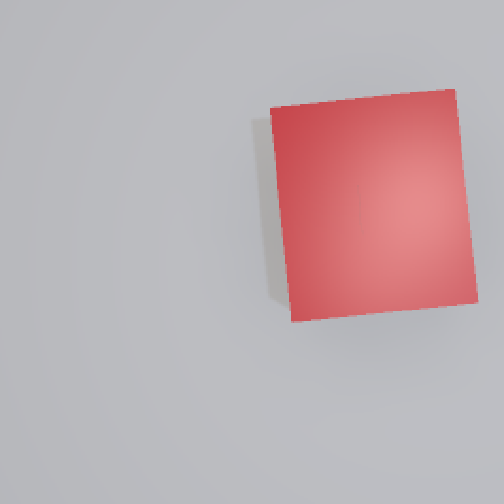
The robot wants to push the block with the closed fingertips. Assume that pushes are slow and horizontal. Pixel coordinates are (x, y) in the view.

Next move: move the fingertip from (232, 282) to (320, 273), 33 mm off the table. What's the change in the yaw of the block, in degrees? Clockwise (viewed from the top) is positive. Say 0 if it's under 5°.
-13
